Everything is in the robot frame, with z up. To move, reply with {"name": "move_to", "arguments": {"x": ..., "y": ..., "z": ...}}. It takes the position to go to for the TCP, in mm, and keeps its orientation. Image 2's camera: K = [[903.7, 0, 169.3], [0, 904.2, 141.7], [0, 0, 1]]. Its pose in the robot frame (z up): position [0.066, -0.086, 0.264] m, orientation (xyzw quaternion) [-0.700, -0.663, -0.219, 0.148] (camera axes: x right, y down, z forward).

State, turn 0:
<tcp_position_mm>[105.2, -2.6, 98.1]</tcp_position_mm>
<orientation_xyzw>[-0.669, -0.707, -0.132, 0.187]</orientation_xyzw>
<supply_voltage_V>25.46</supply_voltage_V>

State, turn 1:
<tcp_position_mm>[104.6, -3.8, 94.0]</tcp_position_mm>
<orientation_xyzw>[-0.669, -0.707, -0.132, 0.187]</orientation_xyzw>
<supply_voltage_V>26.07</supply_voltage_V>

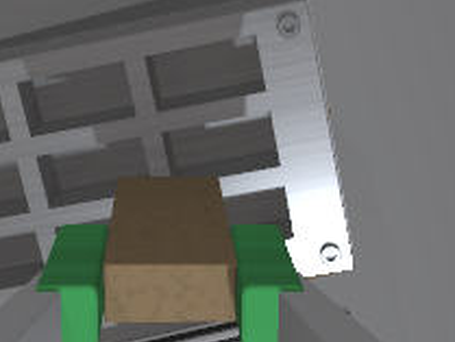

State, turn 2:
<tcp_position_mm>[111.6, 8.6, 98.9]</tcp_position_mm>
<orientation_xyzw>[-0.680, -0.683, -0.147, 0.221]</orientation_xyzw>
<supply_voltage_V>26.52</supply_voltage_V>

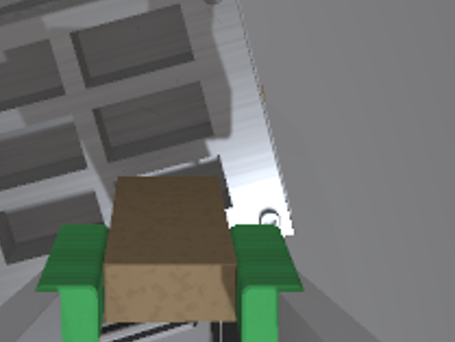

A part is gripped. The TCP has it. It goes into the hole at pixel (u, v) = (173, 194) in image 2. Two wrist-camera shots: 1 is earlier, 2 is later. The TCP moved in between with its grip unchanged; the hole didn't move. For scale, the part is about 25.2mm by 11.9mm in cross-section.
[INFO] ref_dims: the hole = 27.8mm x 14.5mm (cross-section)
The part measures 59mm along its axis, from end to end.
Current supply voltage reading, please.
26.52 V

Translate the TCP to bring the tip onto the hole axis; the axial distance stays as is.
{"name": "move_to", "arguments": {"x": 111.5, "y": 9.9, "z": 99.6}}
